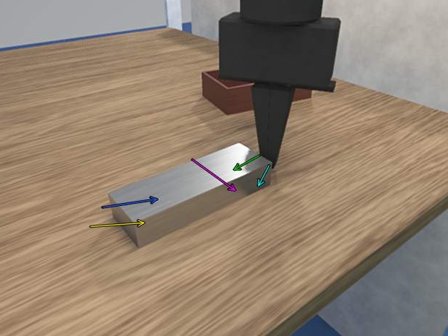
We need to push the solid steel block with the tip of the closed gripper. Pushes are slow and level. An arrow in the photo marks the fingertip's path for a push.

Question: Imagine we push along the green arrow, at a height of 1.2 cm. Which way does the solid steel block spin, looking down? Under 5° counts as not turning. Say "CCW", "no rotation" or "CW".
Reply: no rotation
